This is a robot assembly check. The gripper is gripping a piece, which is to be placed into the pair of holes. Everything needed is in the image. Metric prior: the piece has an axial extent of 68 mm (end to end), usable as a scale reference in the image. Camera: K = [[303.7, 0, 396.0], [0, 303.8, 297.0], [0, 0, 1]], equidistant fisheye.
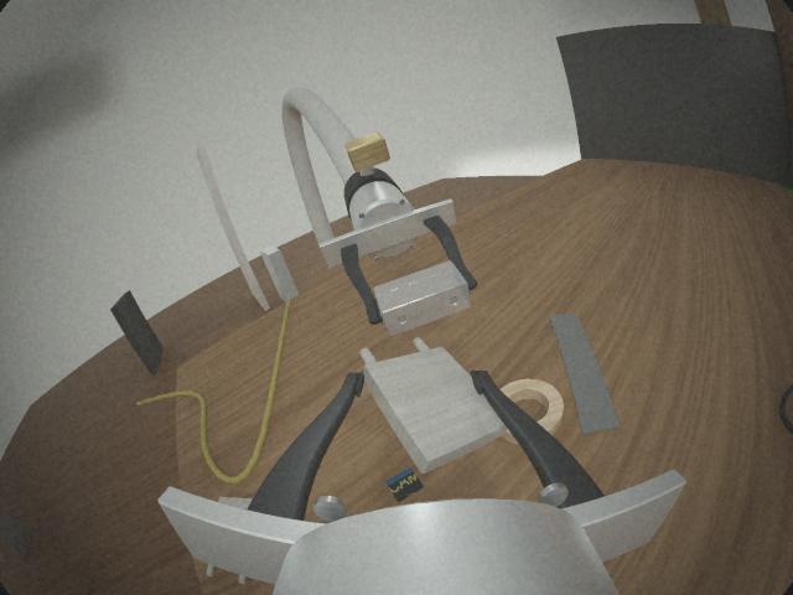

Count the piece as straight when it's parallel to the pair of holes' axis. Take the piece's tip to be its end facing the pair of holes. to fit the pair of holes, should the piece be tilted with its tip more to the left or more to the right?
right

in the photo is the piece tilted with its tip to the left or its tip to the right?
left

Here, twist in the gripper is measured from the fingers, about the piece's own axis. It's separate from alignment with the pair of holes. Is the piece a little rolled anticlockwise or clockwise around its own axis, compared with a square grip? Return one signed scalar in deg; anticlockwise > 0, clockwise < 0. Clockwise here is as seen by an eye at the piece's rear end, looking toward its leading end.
-10

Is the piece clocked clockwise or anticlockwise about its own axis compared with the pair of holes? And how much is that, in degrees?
clockwise, 26°

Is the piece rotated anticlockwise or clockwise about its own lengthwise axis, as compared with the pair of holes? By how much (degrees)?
clockwise, 26°

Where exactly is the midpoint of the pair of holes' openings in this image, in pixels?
[428, 310]

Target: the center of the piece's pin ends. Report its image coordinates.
[391, 345]

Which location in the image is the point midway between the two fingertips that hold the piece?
[417, 375]

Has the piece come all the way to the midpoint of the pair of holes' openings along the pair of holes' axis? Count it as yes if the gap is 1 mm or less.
no

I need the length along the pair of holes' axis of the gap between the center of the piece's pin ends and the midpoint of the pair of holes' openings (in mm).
15 mm

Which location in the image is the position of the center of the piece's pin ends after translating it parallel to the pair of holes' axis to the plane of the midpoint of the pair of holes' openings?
[385, 326]
